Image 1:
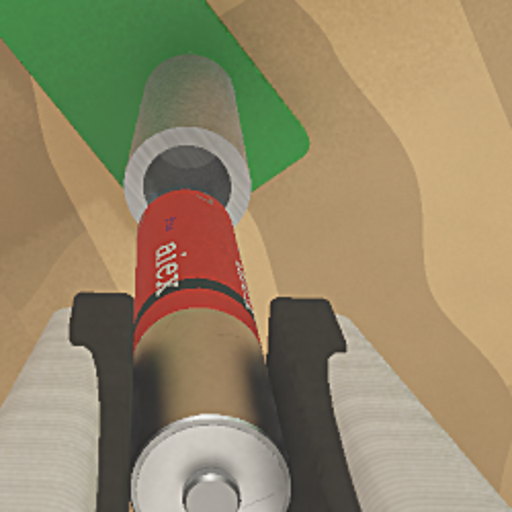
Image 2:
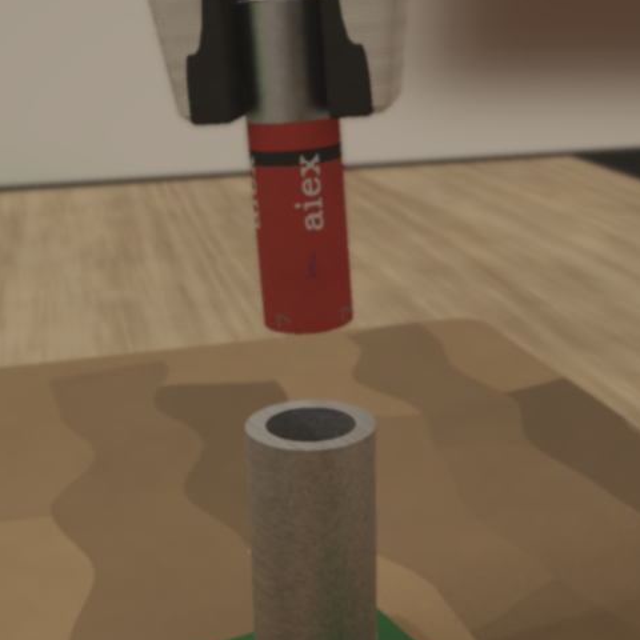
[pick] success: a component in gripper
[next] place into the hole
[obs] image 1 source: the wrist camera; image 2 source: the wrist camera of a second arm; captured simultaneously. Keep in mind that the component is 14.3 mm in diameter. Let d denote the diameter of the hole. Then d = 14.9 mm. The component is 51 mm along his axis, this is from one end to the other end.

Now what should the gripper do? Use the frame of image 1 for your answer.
Swing the component's tail end 3 degrees left, pivoting on its leading end. Then slide it straight in.

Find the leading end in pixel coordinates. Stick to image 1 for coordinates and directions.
[185, 234]

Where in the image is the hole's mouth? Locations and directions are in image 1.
[187, 187]

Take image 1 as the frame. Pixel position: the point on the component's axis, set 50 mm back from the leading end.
[210, 491]

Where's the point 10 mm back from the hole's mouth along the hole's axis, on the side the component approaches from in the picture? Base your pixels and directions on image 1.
[186, 211]

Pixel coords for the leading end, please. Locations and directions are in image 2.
[308, 322]

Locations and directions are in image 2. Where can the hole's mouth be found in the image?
[310, 423]

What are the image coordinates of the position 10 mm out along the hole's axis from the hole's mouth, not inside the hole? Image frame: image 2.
[309, 366]

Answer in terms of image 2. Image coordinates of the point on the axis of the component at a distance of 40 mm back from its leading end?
[288, 66]

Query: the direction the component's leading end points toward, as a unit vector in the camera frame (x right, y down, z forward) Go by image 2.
[0.07, 0.95, 0.29]

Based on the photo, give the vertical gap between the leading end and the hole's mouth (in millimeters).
17.4 mm

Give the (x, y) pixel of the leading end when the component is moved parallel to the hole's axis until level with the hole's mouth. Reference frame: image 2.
[311, 423]

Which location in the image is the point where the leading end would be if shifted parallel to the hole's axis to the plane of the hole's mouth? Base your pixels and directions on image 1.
[186, 188]
